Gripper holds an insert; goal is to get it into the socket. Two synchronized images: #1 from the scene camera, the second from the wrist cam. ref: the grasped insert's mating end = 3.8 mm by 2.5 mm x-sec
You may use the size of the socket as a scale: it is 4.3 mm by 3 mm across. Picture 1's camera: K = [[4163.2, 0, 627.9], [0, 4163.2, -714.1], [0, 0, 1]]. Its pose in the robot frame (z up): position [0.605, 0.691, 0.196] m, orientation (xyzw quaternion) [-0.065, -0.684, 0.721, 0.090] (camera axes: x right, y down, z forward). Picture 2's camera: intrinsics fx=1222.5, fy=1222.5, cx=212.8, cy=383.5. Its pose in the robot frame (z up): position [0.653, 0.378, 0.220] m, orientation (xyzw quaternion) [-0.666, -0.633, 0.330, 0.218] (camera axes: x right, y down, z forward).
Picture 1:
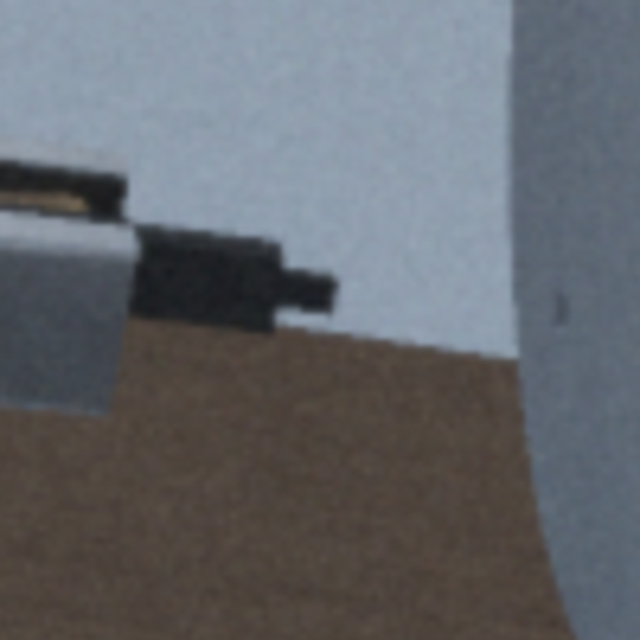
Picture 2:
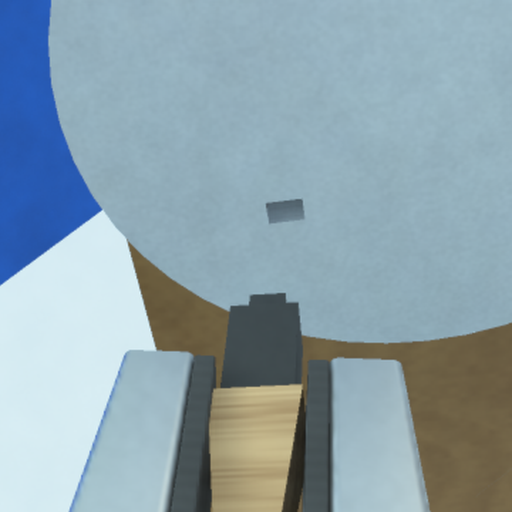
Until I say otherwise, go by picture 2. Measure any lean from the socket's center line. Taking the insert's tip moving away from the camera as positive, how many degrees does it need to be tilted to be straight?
-7°
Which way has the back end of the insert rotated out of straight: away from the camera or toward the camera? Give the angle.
Toward the camera, 7°
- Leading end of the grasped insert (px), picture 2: (268, 303)
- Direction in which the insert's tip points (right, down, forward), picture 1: [0.97, 0.17, 0.17]
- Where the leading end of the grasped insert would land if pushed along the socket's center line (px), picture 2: (266, 205)
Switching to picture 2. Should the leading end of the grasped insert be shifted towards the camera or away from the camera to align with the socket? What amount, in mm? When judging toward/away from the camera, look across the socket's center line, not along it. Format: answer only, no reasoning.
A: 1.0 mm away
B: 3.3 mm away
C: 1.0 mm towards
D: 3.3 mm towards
A
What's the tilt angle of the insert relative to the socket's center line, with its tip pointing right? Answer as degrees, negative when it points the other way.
3
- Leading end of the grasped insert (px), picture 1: (333, 294)
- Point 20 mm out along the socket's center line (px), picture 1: (305, 315)
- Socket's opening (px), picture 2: (285, 211)
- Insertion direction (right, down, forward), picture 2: [0.02, -0.70, 0.72]
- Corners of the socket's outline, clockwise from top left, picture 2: (265, 203), (302, 198), (305, 219), (268, 223)
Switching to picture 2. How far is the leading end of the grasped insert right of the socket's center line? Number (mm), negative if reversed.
-2.1
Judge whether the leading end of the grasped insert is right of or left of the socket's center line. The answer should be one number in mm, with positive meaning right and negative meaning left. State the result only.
-2.1
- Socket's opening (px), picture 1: (559, 312)
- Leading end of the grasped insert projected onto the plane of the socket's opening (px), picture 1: (555, 292)
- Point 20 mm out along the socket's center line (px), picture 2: (289, 325)
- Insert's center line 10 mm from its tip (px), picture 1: (206, 278)
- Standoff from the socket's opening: 17.5 mm
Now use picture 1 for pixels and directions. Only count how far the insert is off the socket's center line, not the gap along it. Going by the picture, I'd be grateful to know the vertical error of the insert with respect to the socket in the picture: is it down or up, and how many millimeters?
Up, 1.5 mm
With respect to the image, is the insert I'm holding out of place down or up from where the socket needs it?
up
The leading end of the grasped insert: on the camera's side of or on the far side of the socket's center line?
Far side
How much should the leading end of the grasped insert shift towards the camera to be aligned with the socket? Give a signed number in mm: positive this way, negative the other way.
1.8
